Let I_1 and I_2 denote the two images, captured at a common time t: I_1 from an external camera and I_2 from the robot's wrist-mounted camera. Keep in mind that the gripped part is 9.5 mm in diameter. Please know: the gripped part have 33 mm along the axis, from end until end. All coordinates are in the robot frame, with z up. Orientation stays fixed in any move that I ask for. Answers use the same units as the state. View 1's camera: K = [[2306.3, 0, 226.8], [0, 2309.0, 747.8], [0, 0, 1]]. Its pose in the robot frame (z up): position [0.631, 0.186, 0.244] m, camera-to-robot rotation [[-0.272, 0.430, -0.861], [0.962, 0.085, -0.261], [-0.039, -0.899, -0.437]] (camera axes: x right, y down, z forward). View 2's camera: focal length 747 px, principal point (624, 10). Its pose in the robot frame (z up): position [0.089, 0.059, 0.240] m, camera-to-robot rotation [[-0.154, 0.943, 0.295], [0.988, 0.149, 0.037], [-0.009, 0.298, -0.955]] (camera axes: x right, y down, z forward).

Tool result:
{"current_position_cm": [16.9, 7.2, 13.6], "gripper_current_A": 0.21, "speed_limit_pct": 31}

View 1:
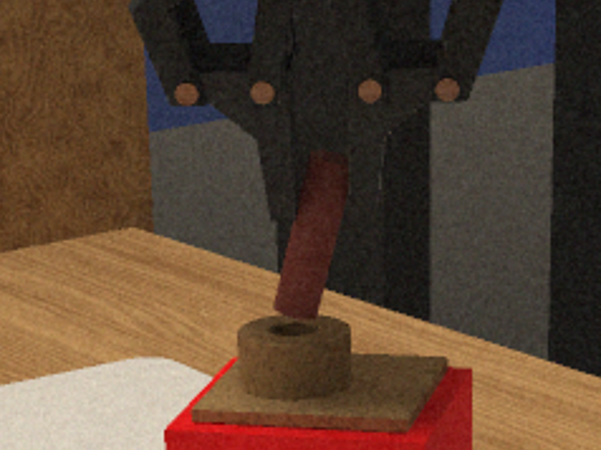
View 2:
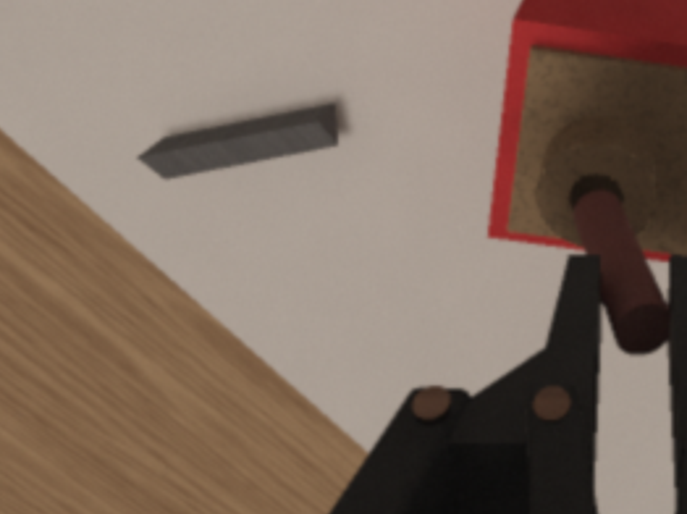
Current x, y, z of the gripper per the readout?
[16.9, 7.2, 13.6]

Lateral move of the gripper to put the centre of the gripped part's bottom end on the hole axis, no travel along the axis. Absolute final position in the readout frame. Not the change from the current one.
[16.8, 7.1, 13.6]
